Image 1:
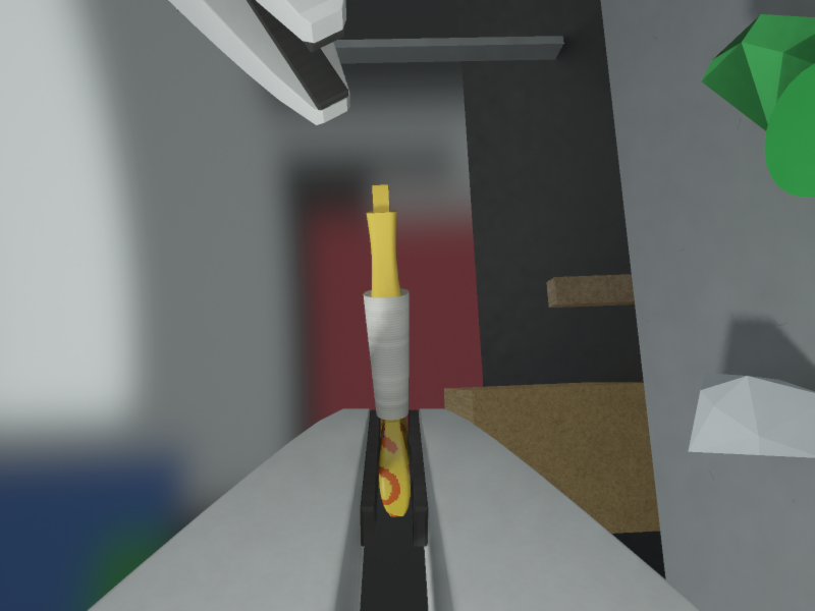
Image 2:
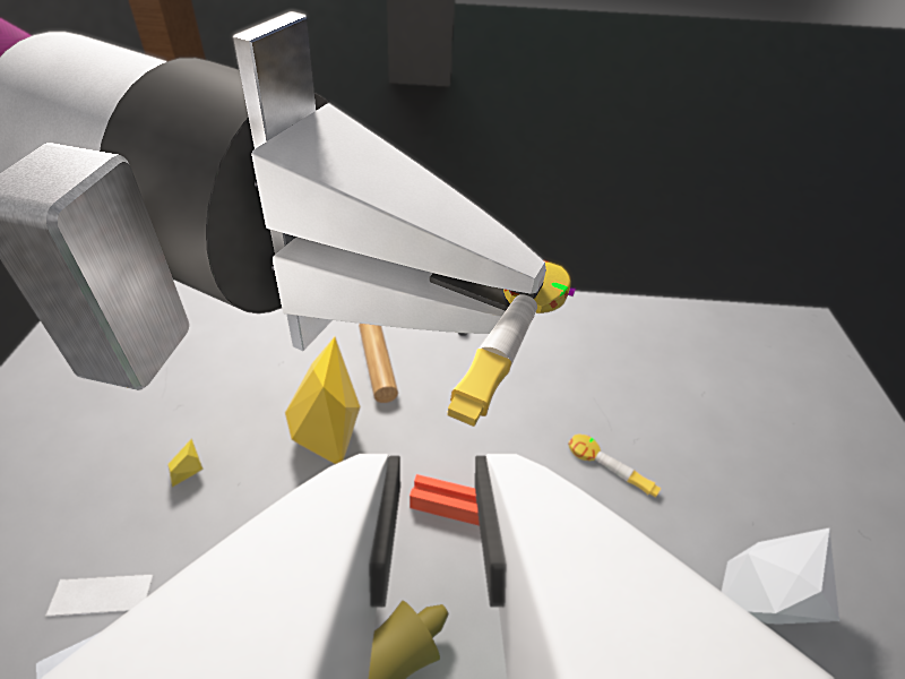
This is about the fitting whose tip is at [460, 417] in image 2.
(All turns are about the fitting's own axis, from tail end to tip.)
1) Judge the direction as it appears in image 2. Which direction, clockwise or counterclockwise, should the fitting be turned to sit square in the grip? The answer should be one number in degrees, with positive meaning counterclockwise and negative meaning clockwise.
0
